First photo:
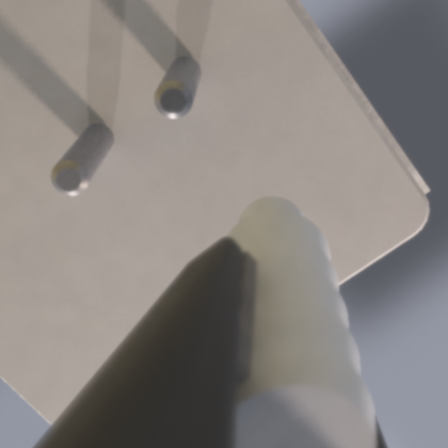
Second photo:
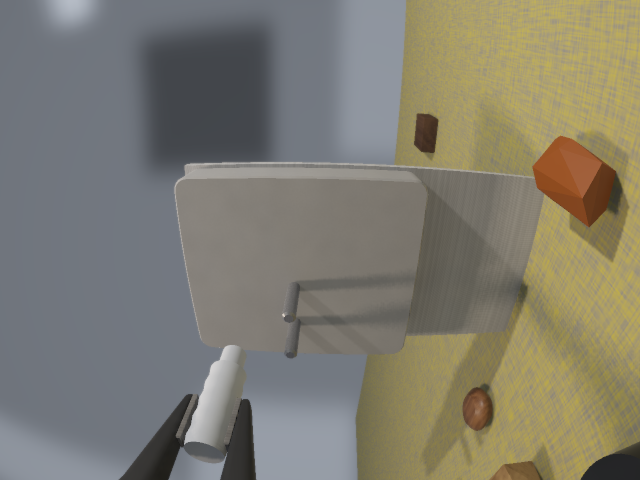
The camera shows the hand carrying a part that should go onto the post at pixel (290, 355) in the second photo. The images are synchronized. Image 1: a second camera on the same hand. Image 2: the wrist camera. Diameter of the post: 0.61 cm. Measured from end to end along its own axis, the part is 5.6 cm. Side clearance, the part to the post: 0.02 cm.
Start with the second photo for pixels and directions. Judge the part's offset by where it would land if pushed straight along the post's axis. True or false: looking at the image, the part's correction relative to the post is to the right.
True

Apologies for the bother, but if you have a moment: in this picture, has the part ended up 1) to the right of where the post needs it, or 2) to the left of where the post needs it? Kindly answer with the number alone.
2

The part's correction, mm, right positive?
25.5 mm
